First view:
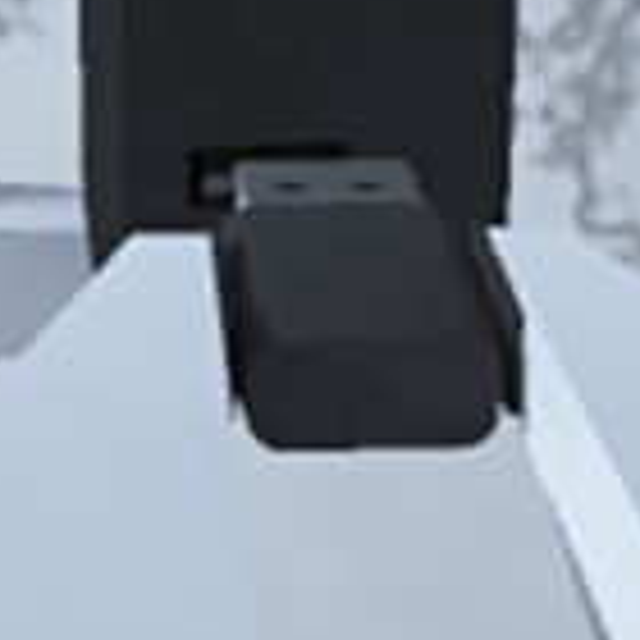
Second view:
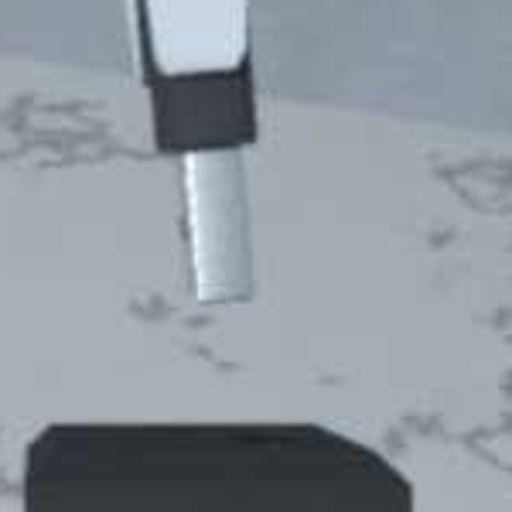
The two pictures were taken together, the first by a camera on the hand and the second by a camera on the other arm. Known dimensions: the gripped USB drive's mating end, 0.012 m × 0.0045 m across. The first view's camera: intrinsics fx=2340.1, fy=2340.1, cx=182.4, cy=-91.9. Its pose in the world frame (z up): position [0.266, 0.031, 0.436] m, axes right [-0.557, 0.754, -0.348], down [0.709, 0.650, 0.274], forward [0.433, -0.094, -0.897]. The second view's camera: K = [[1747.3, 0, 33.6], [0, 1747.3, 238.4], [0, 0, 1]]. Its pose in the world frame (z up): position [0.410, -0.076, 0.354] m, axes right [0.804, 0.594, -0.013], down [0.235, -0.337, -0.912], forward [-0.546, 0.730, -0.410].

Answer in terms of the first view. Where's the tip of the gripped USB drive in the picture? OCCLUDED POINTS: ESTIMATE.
[322, 190]
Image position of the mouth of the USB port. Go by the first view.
[271, 175]
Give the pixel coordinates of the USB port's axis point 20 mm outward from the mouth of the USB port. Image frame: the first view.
[312, 298]
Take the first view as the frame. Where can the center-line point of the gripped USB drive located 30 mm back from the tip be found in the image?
[366, 364]
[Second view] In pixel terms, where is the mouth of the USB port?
[269, 438]
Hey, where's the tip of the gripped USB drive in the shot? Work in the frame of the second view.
[218, 296]
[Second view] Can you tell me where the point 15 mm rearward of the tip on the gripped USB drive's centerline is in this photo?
[202, 112]
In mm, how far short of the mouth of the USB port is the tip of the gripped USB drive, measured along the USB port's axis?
11.3 mm
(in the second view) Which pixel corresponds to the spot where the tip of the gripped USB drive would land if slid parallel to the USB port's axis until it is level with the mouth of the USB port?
[218, 436]
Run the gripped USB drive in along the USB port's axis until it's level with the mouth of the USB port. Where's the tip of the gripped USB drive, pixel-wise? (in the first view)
[298, 127]
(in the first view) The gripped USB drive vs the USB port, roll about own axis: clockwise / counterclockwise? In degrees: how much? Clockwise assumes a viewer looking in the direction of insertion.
0°
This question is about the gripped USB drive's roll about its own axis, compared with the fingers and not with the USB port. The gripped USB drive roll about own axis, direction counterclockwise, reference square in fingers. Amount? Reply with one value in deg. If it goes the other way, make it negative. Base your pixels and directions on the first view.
0
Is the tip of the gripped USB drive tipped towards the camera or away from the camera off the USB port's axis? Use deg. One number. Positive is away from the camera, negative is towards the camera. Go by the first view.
6
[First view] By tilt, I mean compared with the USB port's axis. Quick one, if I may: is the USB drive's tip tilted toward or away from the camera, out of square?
Away
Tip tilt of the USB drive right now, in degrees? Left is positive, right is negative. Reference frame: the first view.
-2°
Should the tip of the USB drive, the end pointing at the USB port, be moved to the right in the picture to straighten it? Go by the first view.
No
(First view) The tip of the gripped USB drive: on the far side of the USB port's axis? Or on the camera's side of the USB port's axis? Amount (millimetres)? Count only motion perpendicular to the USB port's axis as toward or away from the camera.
Camera's side, 3.0 mm
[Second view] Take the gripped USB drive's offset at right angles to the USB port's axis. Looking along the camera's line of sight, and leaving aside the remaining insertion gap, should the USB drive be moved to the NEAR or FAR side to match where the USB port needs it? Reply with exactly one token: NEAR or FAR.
NEAR
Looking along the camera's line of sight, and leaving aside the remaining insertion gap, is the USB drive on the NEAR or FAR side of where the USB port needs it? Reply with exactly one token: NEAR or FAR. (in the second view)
FAR
